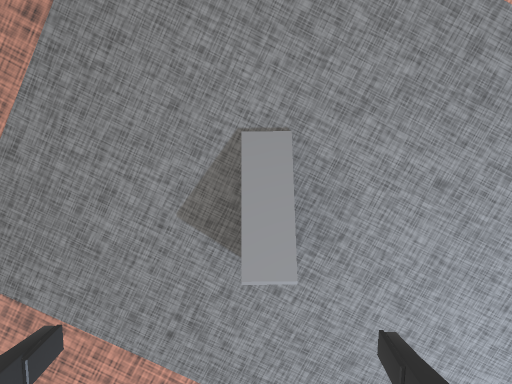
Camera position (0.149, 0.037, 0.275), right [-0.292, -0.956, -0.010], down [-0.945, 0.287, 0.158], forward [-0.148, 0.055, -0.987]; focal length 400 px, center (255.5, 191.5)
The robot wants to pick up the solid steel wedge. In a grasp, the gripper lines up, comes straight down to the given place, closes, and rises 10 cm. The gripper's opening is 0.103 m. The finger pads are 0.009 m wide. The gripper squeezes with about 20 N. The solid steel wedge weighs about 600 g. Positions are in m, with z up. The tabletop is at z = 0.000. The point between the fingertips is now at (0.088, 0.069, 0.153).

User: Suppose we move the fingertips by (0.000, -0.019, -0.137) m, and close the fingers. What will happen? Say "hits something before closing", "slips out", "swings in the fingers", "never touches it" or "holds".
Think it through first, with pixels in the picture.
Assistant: Open fingertips: (189, 222) and (344, 225)
Their height above the table: 0.016 m
Way in: clear.
The fingers overlap it by 0.019 m from their tips.
Width at the pads: 0.033 m
Once gripped, the pads press on it head-on.
Weight: about 600 g
Center of mass: (267, 220), 0.002 m horizontally from the middle of where it's gripped
The pads can hold that.
Answer: holds
